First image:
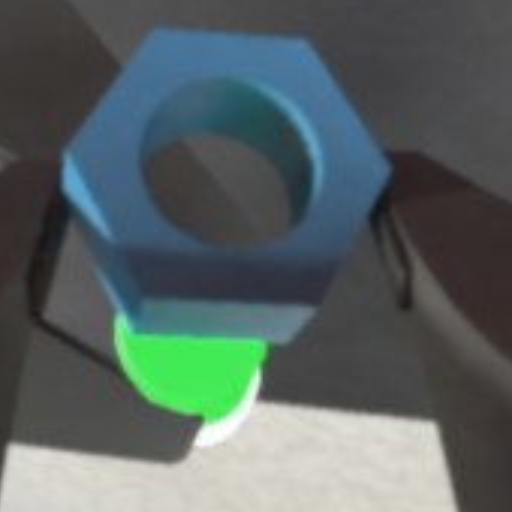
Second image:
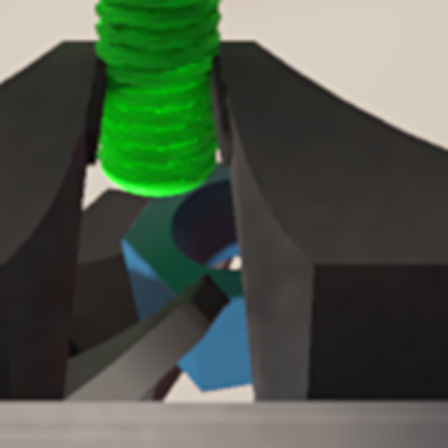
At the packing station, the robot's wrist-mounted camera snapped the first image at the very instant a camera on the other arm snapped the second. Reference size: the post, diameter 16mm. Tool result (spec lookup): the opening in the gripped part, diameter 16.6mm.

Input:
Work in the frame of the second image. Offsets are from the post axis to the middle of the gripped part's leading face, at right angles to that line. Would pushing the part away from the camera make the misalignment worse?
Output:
No

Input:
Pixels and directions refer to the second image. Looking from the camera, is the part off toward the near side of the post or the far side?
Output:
Near side

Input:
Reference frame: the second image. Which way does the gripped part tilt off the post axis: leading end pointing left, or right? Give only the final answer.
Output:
Left

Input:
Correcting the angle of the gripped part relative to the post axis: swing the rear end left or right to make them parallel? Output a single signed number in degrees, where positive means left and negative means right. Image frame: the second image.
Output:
9

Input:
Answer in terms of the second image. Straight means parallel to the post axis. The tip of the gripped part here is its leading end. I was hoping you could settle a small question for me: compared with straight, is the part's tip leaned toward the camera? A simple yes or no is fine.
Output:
Yes

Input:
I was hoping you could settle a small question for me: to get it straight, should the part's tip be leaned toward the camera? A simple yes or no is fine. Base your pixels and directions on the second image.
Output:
No
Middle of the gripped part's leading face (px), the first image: (209, 210)
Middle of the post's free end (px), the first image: (192, 324)
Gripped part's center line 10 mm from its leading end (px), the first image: (225, 174)
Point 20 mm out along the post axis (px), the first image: (189, 292)
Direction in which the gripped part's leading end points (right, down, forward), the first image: [-0.13, 0.51, 0.85]
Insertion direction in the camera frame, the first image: [0.01, 0.41, 0.91]
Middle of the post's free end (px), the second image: (158, 162)
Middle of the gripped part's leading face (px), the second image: (233, 220)
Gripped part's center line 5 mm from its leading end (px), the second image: (238, 250)
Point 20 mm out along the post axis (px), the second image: (158, 289)
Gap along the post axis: 6.4 mm
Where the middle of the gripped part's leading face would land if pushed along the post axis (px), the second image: (235, 176)
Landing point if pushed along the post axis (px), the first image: (209, 224)

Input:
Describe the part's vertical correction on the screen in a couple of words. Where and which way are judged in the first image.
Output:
Move it down

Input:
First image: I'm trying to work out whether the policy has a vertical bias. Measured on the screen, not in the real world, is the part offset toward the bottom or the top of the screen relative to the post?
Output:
Top

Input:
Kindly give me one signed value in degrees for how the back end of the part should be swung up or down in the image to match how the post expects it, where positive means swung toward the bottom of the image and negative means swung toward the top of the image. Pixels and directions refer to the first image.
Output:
+6°

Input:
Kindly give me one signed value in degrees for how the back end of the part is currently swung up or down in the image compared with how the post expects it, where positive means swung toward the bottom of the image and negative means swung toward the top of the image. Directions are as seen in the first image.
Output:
-6°

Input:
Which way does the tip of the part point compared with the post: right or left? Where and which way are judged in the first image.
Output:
Left
